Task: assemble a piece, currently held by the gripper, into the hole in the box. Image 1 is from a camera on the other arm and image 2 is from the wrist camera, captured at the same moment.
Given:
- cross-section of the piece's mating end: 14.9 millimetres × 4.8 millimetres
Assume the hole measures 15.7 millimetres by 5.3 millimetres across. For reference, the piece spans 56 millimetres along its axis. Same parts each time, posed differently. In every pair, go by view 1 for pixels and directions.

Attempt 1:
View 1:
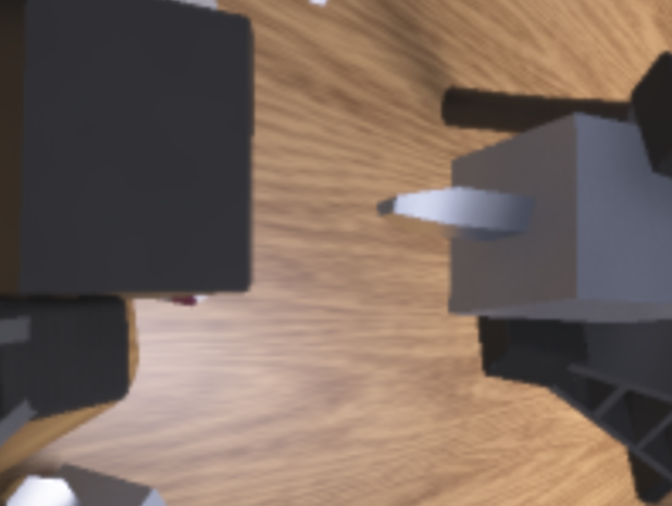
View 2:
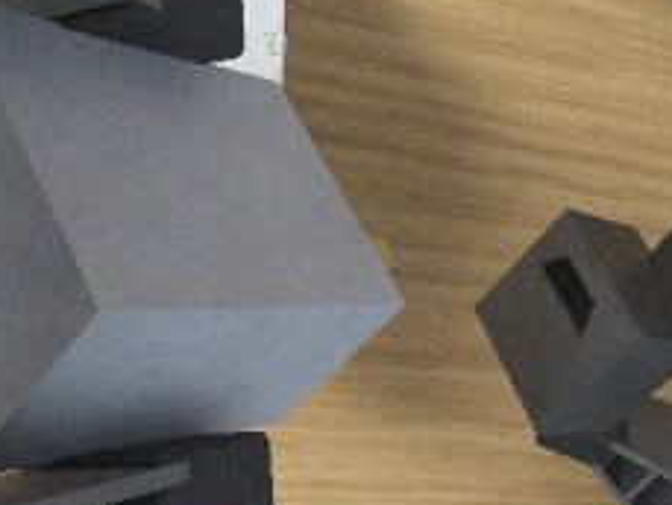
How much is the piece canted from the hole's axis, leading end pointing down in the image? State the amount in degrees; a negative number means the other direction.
-2

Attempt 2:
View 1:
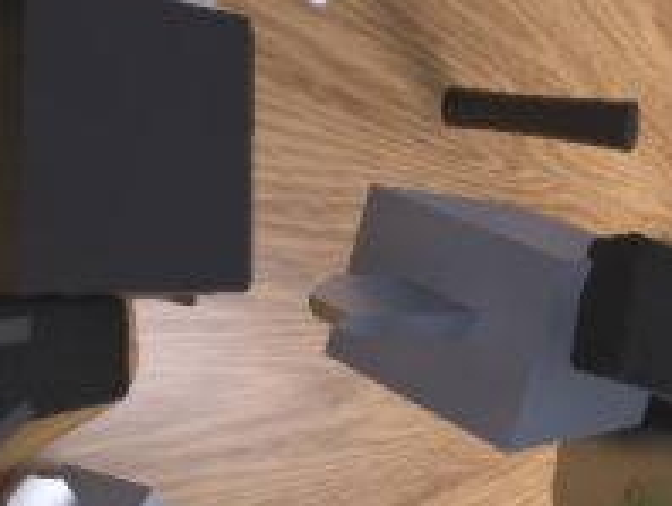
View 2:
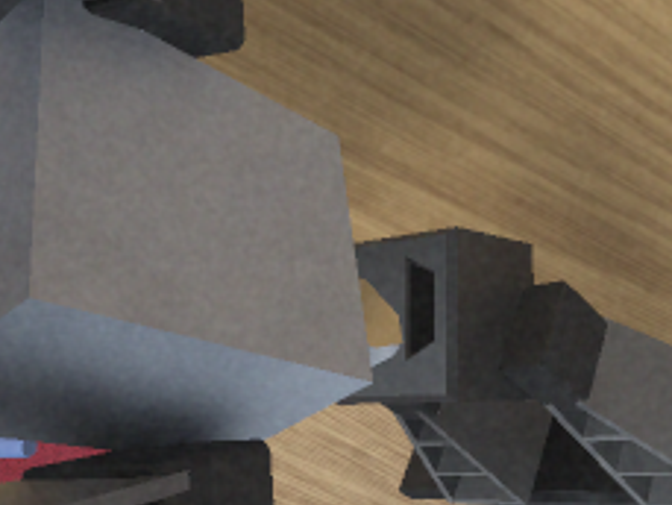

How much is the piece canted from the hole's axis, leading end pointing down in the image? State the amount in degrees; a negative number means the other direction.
-1

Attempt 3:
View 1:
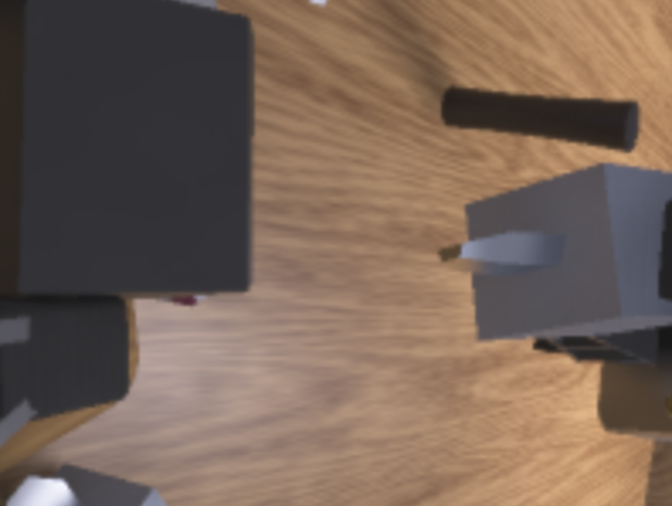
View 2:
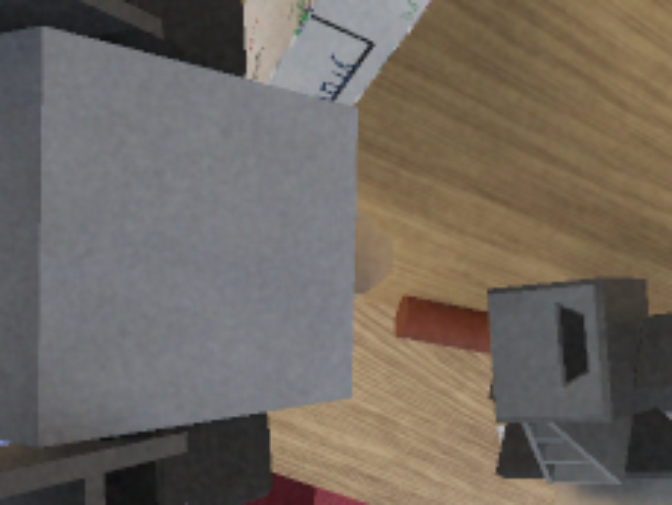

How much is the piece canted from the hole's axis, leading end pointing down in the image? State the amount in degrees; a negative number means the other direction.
0

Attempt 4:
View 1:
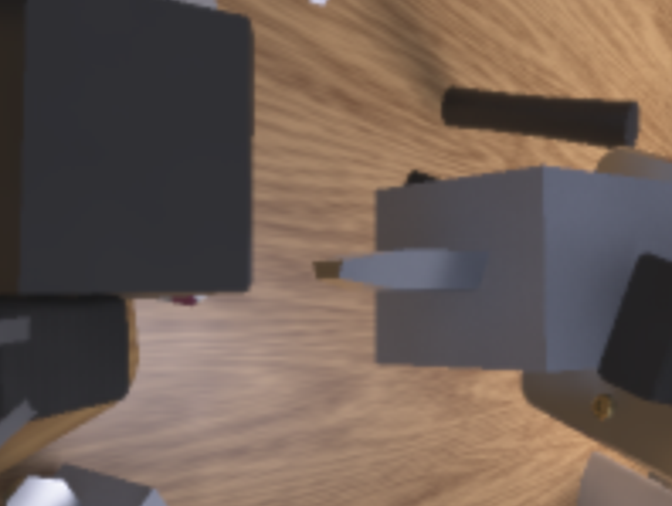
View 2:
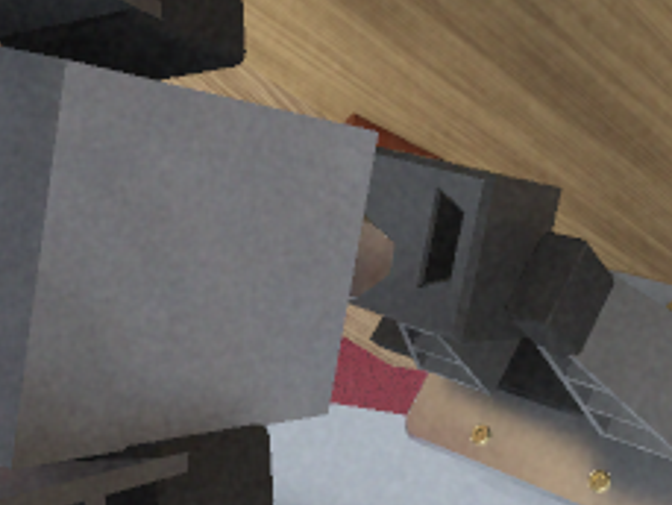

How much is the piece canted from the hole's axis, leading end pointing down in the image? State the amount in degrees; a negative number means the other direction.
0

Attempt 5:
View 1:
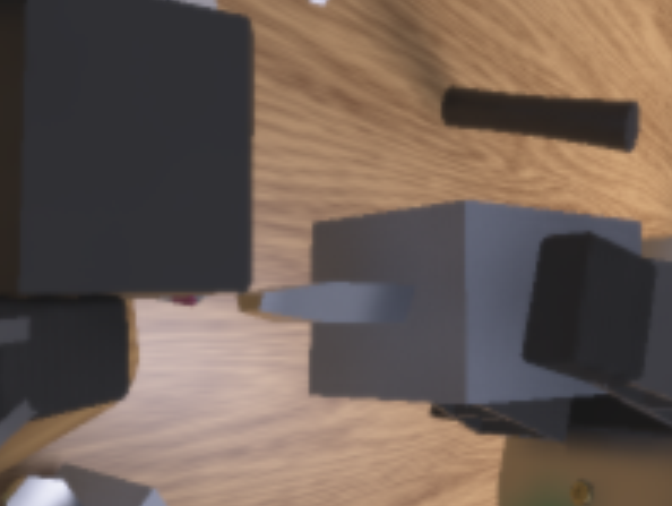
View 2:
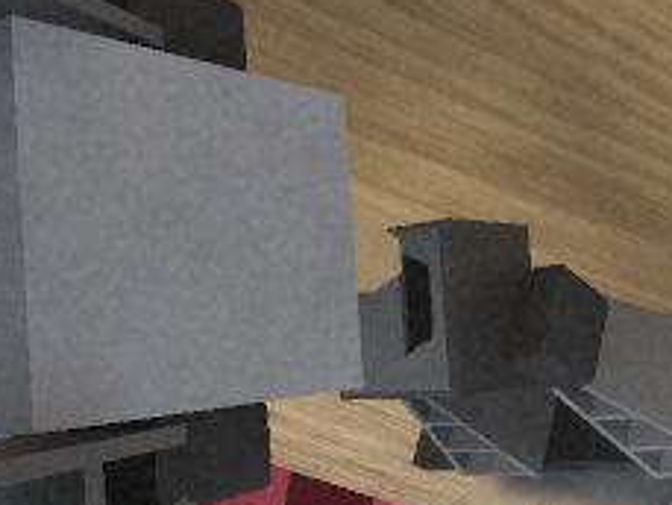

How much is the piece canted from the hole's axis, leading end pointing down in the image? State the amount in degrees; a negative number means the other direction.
-1

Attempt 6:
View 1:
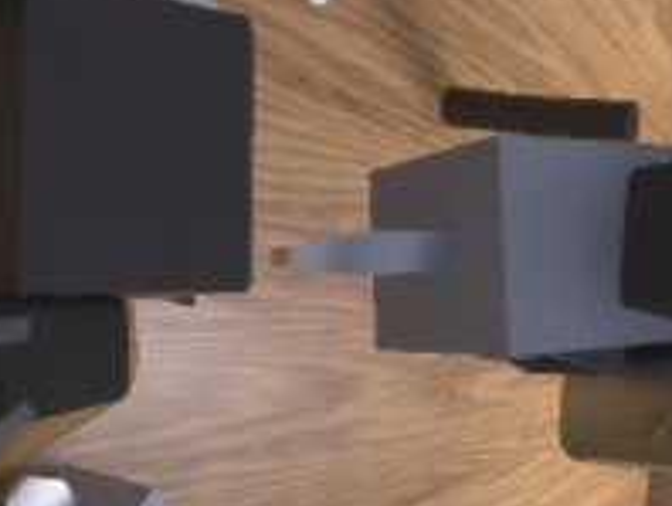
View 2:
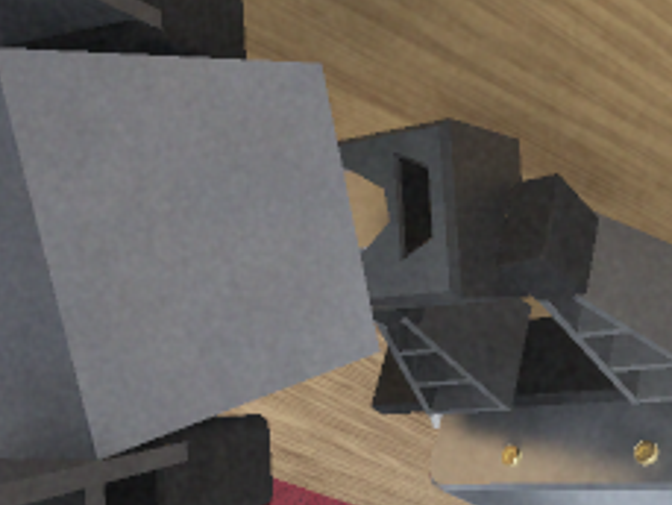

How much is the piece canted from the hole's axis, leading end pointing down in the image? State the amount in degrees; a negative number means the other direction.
+3
